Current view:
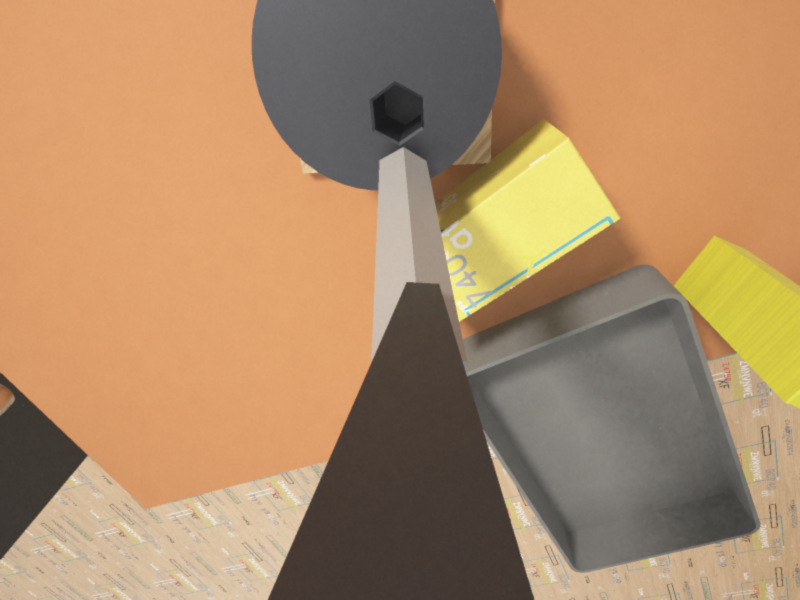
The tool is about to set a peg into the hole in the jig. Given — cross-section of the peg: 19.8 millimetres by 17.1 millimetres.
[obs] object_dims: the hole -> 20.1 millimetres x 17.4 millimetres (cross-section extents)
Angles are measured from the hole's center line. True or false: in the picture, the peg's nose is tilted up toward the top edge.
True
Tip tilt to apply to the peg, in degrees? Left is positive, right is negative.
-5°
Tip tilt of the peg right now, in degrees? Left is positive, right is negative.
+5°
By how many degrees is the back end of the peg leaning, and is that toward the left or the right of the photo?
5°, toward the right.
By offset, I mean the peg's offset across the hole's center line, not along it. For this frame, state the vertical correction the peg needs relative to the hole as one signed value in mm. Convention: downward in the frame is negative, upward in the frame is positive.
+19.4 mm
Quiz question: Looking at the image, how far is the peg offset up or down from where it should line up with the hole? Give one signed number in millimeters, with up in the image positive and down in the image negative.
-19.4 mm
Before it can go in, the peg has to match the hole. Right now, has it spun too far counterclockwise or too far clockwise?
clockwise
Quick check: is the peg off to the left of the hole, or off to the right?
It's off to the right.
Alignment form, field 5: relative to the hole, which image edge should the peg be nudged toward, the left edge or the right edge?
Left edge
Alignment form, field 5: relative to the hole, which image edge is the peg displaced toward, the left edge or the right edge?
Right edge
